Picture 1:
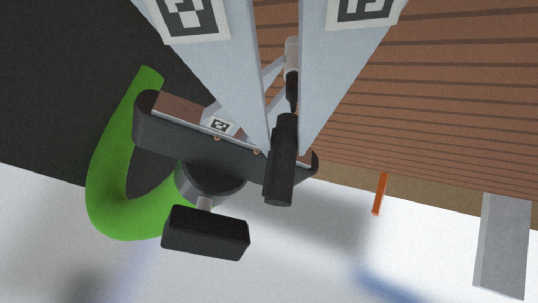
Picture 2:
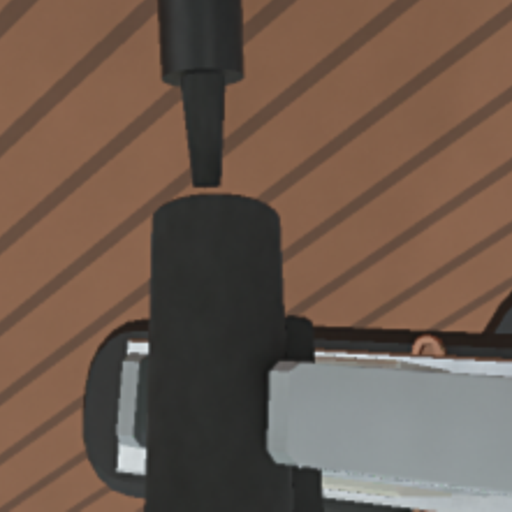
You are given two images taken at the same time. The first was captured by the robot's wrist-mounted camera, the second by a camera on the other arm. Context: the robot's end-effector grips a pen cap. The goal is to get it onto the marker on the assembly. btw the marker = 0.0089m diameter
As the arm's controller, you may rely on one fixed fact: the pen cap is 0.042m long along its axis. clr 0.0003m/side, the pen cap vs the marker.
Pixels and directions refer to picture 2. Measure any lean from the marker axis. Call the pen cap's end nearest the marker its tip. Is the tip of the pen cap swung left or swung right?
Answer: It's swung right.
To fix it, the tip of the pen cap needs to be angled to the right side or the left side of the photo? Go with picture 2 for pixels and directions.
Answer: It needs to be angled to the left side.
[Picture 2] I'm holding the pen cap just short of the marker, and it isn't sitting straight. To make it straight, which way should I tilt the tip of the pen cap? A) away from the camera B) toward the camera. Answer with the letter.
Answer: B
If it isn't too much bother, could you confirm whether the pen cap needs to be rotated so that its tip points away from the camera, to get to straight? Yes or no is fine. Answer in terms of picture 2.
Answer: No
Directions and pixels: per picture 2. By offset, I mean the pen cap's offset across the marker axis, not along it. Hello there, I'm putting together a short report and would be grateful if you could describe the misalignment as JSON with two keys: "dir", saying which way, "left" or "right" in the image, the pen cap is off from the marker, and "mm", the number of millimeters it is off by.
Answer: {"dir": "right", "mm": 0.7}
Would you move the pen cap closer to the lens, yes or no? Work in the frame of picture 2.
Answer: No
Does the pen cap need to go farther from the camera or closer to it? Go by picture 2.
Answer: Farther from the camera, by 2.6 mm.
